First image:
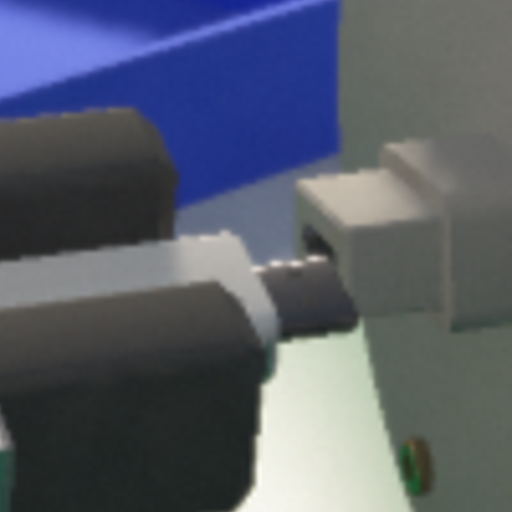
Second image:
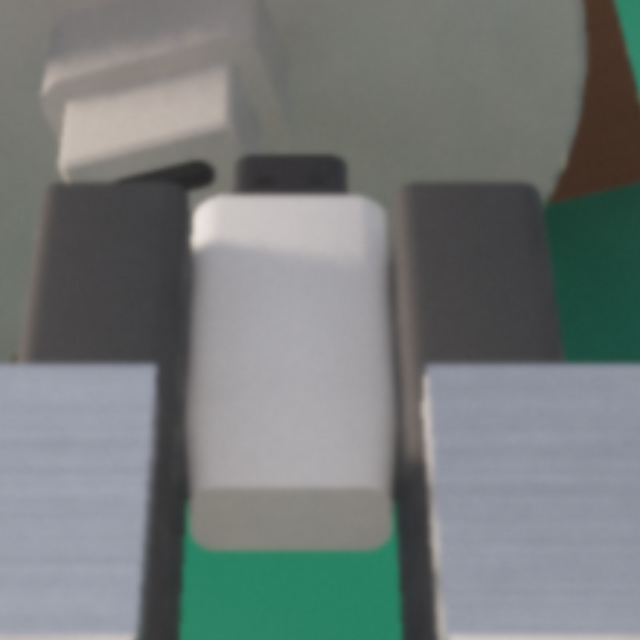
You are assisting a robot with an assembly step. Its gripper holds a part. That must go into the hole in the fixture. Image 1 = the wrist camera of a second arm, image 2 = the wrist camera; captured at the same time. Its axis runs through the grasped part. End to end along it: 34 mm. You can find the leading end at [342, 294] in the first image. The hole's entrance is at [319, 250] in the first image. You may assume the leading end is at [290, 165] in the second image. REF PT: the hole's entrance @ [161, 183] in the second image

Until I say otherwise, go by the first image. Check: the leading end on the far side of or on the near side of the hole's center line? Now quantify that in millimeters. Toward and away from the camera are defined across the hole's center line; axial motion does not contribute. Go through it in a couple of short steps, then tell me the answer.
The first image: leading end at [342, 294], hole at [319, 250]
The second image: leading end at [290, 165], hole at [161, 183]
Let g be the gap along the axis, d the offset away from the first image's camera, and s the offset downward in the first image
s ≈ 3.7 mm
In the first image it looks -1.3 mm out along the axis: 0.96 g + 0.29 d = -1.3
In the second image it looks 9.4 mm across the axis (right is positive): -0.73 d + 0.69 s = 9.4
Solving: g = 1.5 mm, d = -9.4 mm
Answer: 9.4 mm to the near side
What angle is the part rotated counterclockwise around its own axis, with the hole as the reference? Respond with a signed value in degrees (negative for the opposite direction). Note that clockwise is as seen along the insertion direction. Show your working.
Across its leading end, its midline runs from [340, 307] to [343, 281]
Matched to the hole, that would run from [342, 309] to [341, 279]
So it's rolled about 18° clockwise
Answer: -18
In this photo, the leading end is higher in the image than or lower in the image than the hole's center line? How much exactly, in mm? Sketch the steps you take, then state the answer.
Leading end at [342, 294], hole at [319, 250]
Gap along the axis ≈ 1.4 mm
Pushed straight in, it lands at [359, 292]
Its miss has a component of 46.8 px toward the bottom of the picture
Scale that way ≈ 12.78 px/mm
Offset = 46.8 / 12.78 = 3.7 mm
Answer: 3.7 mm lower
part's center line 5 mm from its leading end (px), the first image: [280, 302]
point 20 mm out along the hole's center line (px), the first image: [73, 282]
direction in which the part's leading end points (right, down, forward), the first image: [0.91, -0.09, 0.39]
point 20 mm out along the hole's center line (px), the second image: [147, 372]
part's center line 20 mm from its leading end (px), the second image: [290, 356]
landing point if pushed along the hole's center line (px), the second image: [290, 153]
